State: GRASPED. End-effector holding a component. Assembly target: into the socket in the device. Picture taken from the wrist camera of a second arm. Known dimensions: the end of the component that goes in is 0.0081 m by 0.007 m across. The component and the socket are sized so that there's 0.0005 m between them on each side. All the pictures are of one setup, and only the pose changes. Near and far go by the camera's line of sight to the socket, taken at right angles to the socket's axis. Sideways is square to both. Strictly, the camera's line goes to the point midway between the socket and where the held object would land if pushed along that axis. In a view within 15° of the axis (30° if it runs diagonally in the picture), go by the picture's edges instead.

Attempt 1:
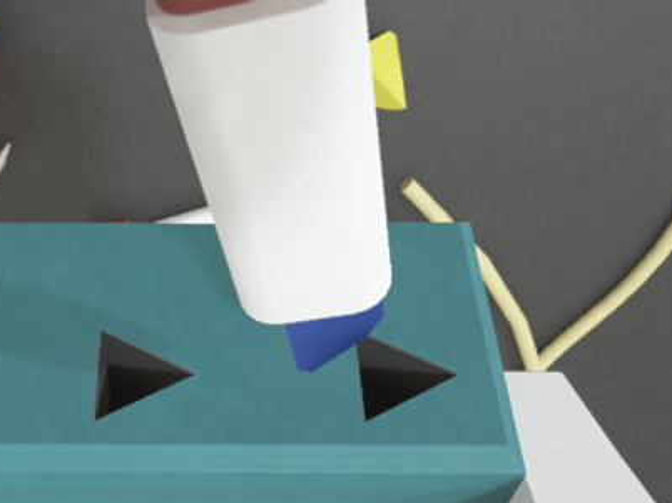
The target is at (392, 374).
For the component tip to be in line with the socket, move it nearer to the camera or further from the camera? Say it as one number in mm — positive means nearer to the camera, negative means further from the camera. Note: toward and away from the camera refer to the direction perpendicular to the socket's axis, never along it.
-4.3

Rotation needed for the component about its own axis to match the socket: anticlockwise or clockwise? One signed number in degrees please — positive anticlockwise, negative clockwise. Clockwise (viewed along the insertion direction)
0

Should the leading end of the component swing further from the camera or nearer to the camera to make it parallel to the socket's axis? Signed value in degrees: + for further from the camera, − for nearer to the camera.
-6
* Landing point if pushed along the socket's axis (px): (317, 396)

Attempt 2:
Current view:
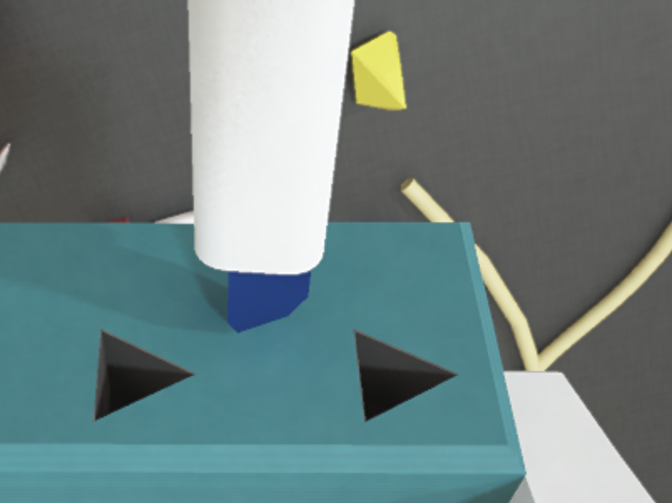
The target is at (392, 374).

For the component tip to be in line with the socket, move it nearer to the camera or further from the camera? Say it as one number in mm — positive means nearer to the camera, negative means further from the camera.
3.9

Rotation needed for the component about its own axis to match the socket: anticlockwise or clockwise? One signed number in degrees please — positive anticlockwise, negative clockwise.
6

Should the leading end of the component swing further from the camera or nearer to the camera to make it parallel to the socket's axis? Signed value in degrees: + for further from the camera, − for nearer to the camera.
4
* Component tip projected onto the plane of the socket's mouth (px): (255, 316)

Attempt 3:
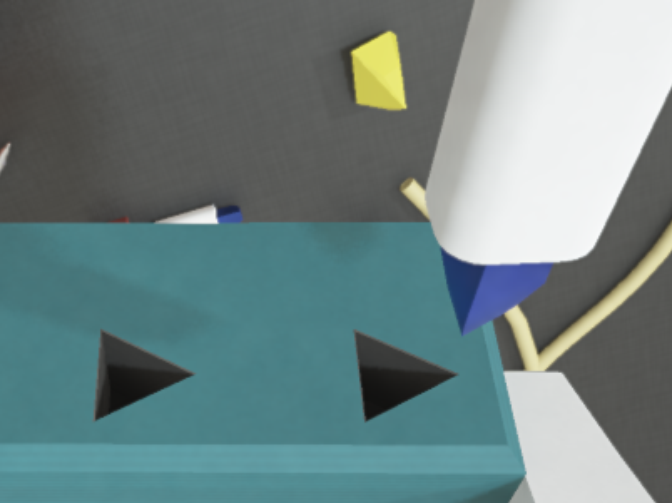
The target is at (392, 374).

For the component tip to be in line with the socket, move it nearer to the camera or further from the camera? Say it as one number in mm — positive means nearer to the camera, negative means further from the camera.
-0.7

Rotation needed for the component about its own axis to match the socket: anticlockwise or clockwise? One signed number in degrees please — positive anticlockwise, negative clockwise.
-3

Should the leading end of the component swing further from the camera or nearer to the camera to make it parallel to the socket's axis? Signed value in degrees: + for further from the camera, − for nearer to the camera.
2
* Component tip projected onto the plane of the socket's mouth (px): (439, 395)

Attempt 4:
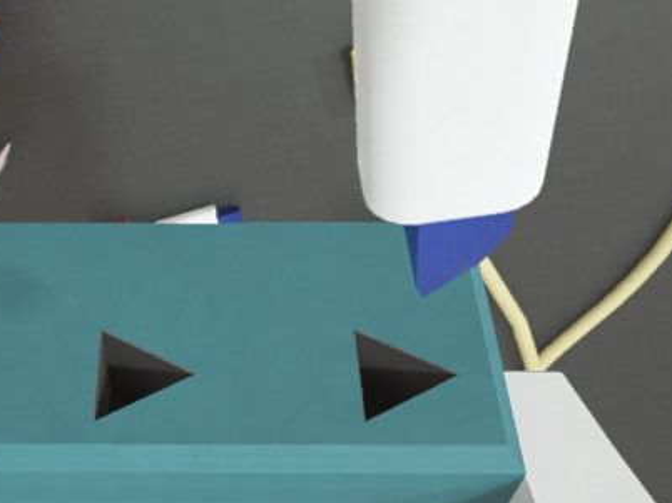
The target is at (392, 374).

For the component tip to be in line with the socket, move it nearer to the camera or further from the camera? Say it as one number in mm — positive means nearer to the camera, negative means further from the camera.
-2.5

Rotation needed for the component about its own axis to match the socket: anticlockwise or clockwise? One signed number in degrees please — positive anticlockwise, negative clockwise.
-1

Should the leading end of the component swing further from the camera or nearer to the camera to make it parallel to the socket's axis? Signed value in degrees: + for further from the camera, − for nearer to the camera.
-4
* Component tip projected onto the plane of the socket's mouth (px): (396, 399)

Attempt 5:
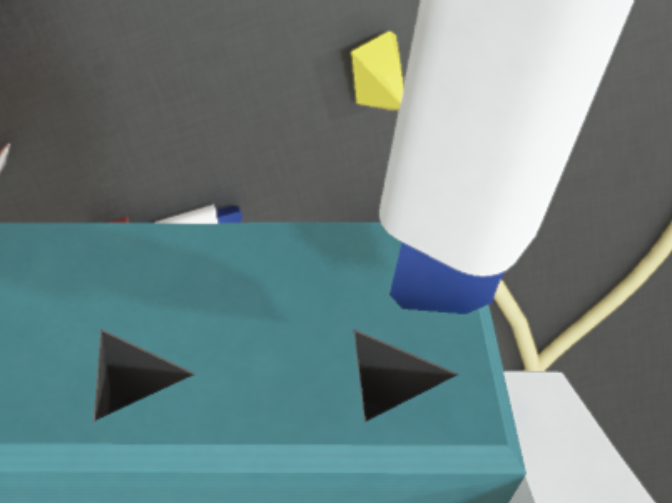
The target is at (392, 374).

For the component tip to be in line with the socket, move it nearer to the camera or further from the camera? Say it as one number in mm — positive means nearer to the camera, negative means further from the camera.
3.2

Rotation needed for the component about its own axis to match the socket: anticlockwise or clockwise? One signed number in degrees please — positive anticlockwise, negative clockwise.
38

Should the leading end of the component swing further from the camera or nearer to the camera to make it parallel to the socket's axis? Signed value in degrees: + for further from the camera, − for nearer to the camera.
-2
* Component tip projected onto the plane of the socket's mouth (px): (415, 351)

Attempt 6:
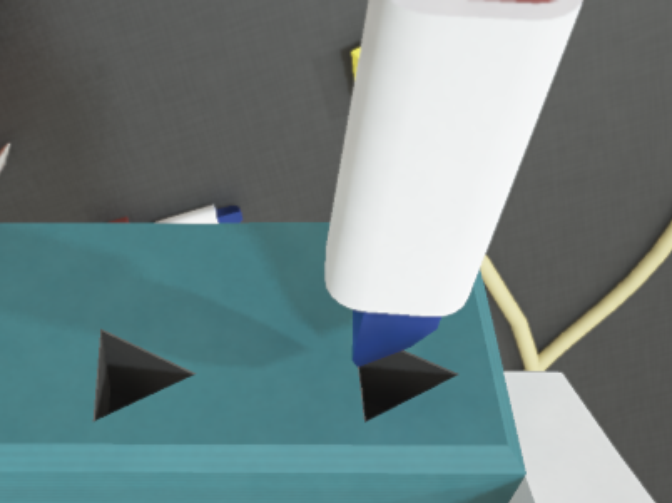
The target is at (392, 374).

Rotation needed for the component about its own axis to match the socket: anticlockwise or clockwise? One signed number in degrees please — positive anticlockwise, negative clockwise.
6

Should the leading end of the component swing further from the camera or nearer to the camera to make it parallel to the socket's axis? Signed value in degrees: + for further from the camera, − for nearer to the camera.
0
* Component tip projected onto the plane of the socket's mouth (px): (367, 372)

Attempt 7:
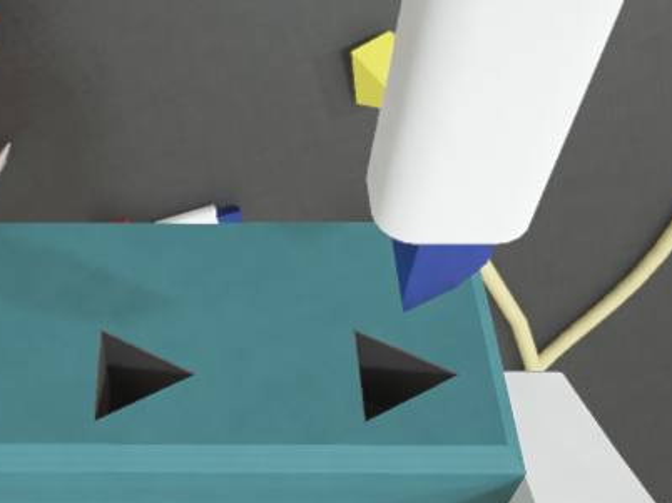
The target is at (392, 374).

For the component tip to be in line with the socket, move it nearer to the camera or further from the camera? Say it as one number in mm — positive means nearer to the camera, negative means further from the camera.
0.0

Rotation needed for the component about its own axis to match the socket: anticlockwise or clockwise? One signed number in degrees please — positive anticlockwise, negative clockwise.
0

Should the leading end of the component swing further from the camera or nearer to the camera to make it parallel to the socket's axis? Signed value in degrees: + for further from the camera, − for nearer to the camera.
0
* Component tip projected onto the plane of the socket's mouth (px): (392, 374)
